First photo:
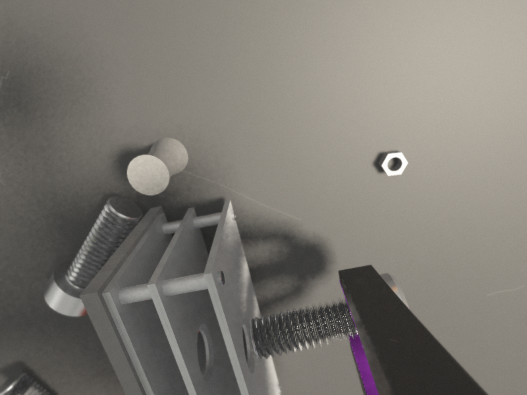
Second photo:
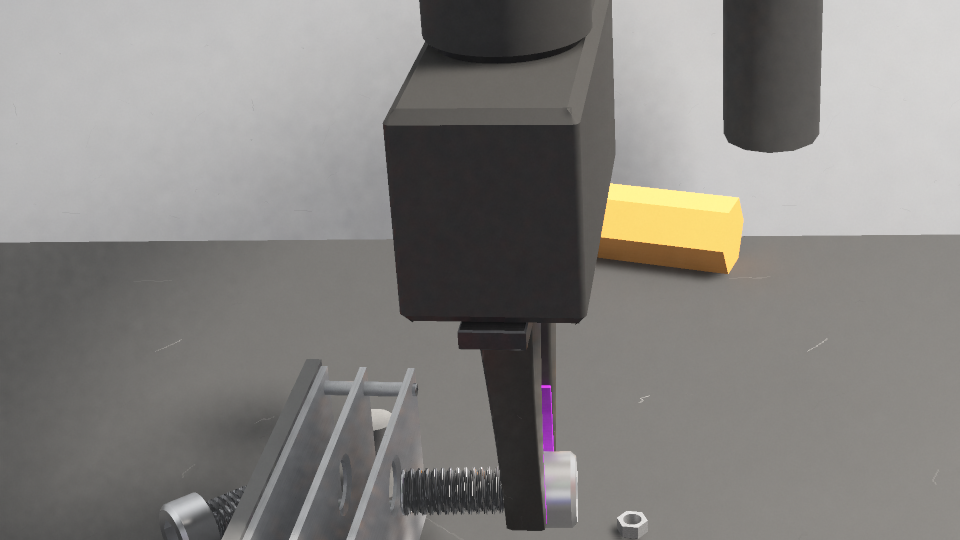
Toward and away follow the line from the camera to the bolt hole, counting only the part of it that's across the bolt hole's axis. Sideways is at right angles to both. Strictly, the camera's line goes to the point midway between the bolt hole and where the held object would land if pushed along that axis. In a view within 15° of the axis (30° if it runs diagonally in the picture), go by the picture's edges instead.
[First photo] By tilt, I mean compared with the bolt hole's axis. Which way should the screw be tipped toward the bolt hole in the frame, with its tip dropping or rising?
rising
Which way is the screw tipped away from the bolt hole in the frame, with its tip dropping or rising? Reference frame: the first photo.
dropping
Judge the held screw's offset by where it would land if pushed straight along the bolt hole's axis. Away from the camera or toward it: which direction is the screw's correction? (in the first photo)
Toward the camera.
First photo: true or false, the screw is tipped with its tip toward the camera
false
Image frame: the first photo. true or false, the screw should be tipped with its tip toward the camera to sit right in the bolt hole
true
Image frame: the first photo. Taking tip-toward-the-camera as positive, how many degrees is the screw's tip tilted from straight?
-3.0 degrees
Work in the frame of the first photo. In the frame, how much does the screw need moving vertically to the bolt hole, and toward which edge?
1 mm, toward the bottom edge
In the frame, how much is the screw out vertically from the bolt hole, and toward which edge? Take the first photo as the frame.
1 mm, toward the top edge
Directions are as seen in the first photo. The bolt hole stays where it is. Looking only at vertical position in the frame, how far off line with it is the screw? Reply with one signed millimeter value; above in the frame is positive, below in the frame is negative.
+1 mm
